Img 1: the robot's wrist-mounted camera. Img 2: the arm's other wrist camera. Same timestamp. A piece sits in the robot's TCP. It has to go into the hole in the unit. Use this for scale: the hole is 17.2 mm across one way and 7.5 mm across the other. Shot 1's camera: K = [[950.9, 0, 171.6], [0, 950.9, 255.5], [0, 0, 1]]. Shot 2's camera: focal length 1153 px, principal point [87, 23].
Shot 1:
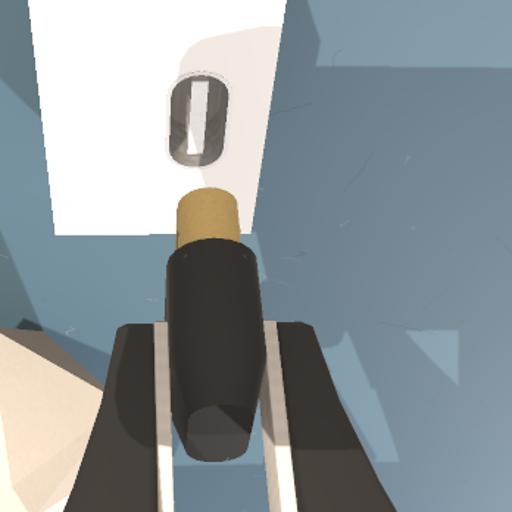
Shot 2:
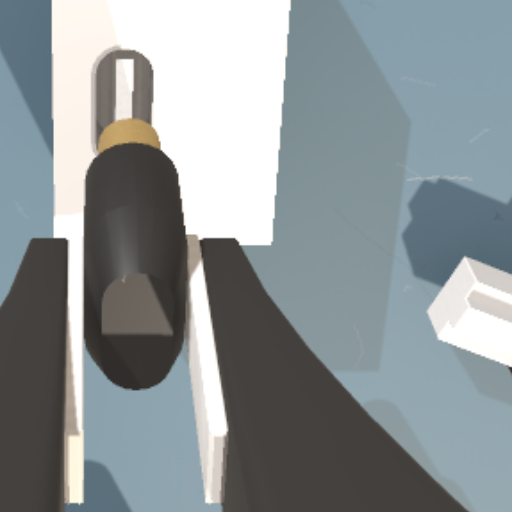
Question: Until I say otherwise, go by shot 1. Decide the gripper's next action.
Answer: It's lined up and straight, so slide it straight in.

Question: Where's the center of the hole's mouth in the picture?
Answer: [198, 123]

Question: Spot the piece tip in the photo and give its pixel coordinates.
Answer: [204, 231]

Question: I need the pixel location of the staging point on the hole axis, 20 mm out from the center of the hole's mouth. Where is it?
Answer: [205, 242]

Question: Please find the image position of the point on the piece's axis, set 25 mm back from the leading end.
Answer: [217, 417]

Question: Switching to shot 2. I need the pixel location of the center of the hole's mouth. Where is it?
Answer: [124, 108]

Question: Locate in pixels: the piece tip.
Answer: [128, 181]

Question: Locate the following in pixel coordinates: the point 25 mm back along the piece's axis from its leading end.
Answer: [136, 319]

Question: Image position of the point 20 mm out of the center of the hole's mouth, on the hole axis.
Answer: [129, 191]

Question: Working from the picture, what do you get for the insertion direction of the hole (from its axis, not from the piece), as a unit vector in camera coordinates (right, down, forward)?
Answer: [0.00, -0.41, 0.91]

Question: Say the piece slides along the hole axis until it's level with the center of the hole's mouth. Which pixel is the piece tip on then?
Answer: [124, 107]

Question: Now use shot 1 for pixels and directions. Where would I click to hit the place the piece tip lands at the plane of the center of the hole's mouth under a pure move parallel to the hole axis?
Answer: [197, 124]
